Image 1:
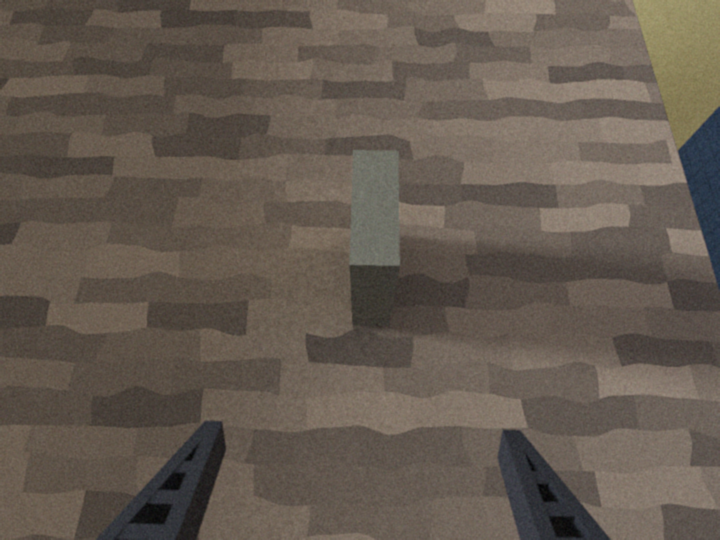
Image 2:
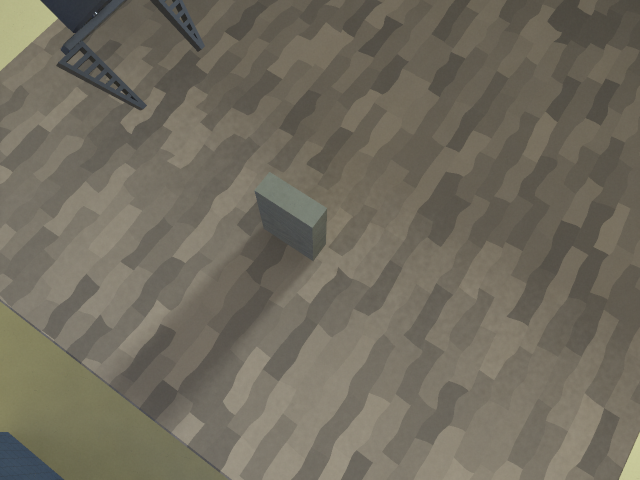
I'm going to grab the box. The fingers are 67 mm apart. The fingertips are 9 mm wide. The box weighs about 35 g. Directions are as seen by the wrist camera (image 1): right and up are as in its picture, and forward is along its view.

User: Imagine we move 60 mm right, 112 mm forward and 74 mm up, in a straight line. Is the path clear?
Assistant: Yes

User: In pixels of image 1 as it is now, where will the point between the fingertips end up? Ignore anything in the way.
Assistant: (488, 199)

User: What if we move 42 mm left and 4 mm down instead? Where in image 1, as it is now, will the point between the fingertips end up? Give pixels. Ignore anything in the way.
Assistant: (187, 454)

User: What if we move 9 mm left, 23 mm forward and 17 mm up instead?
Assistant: (330, 351)
